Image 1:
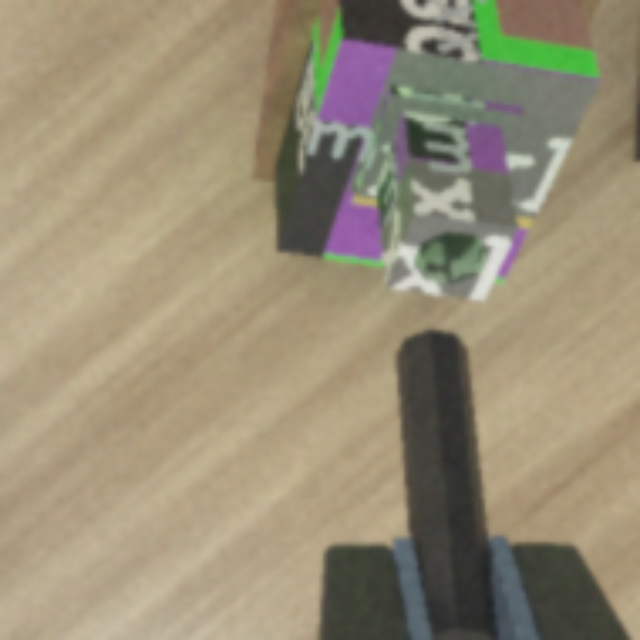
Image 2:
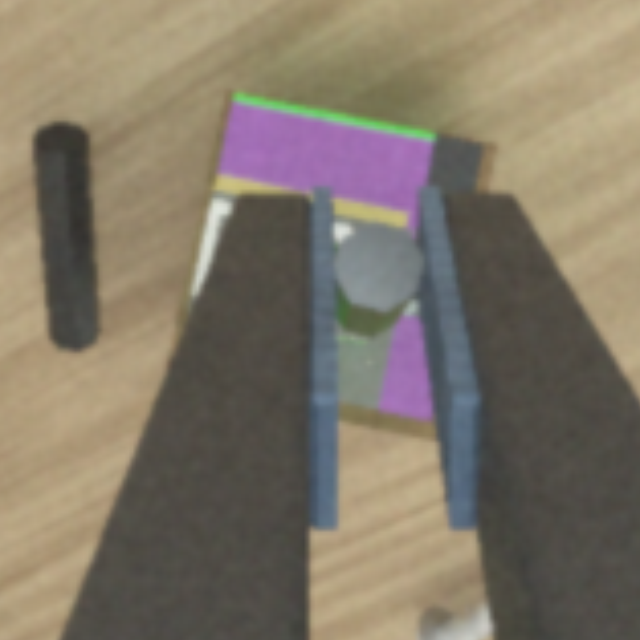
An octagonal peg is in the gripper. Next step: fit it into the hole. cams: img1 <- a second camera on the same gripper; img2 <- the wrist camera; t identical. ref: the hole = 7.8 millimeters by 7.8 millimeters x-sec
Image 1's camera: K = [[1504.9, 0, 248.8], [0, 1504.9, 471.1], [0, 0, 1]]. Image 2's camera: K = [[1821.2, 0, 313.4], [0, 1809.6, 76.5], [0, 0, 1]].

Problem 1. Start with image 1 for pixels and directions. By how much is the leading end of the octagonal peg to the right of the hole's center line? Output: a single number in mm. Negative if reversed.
-3

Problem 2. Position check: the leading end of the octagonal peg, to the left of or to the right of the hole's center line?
left

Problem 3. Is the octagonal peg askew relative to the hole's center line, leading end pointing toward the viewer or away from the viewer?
toward

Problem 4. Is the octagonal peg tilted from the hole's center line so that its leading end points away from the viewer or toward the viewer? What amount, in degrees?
toward, 2 degrees

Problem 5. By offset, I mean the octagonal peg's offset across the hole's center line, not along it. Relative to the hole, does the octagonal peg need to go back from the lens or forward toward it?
Back from the lens, 4 mm.

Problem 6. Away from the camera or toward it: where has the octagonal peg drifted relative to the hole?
Toward it

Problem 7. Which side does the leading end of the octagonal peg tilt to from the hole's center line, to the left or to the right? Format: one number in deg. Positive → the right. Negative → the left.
1
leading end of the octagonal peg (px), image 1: (431, 351)
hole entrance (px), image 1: (450, 258)
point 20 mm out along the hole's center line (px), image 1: (468, 399)
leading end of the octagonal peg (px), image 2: (366, 301)
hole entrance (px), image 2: (327, 277)
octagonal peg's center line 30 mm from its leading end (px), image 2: (377, 270)
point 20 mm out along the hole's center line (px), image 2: (326, 265)
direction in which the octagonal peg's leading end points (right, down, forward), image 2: [0.00, 0.20, 0.98]
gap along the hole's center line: 16 mm
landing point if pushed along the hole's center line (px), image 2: (363, 307)
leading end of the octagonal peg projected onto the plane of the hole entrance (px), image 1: (418, 237)
